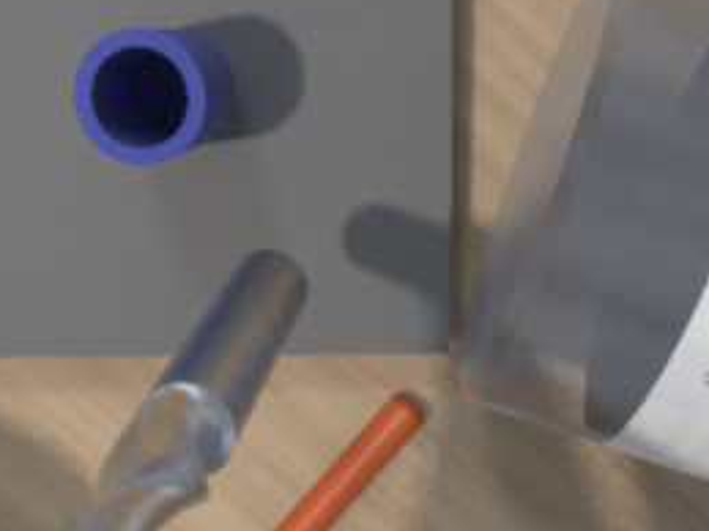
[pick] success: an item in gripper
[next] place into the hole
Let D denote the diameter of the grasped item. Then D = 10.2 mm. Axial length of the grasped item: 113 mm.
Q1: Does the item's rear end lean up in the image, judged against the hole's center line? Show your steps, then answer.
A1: Leading end at x=270, y=285
50 mm back along its center line: x=184, y=433
If it were straight, that would be at x=221, y=372
The difference has a component of 63.0 px down in the image
At about 10.02 px/mm, that's 63.0 / 10.02 = 6.3 mm
Its rear end leans asin(6.3 / 50) = 7° that way, so its leading end points up in the image
So: No
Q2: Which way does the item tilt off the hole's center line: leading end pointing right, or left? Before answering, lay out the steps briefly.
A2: Leading end at x=270, y=285
50 mm back along its center line: x=184, y=433
If it were straight, that would be at x=221, y=372
The difference has a component of 40.2 px left
At about 10.24 px/mm, that's 40.2 / 10.24 = 3.9 mm
Its rear end leans asin(3.9 / 50) = 4° that way, so its leading end points right
So: Right
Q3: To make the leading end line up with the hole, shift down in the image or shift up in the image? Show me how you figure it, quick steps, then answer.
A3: Leading end at x=270, y=285, hole at x=139, y=97
Gap along the axis ≈ 5.5 mm
Pushed straight in, it lands at x=274, y=278
Its miss has a component of 180.6 px down in the image
Scale that way ≈ 7.81 px/mm
Offset = 180.6 / 7.81 = 23.1 mm
So: Up
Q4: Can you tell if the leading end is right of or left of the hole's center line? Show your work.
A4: Leading end at x=270, y=285, hole at x=139, y=97
Gap along the axis ≈ 5.5 mm
Pushed straight in, it lands at x=274, y=278
Its miss has a component of 128.5 px right
Scale that way ≈ 7.6 px/mm
Offset = 128.5 / 7.6 = 16.9 mm
So: Right
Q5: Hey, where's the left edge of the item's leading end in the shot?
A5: x=239, y=284
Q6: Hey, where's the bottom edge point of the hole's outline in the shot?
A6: x=142, y=148
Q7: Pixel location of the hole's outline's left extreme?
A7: x=90, y=97
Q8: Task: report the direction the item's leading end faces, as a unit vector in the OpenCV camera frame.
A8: [0.11, -0.44, 0.89]
